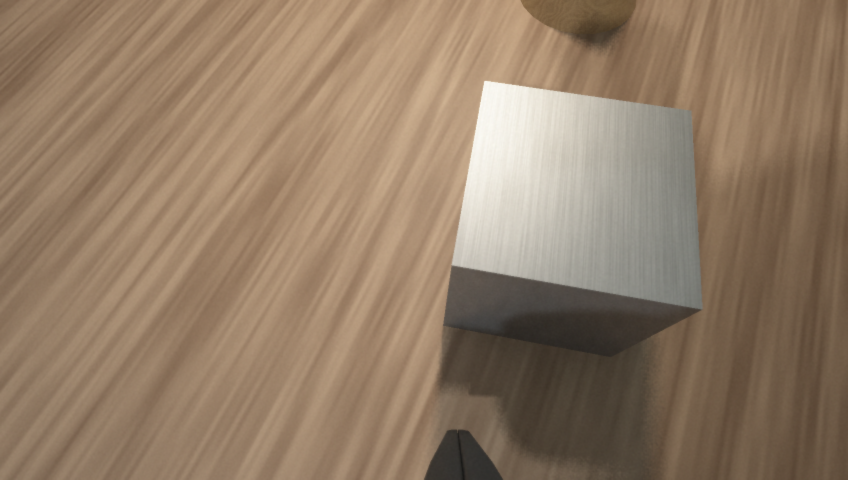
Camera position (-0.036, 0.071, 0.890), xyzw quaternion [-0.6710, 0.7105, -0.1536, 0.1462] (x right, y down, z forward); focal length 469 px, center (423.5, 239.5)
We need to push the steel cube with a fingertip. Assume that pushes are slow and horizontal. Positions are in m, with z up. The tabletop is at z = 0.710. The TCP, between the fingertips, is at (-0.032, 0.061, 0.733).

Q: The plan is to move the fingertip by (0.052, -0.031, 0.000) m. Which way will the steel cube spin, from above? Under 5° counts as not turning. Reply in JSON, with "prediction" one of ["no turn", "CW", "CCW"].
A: {"prediction": "no turn"}
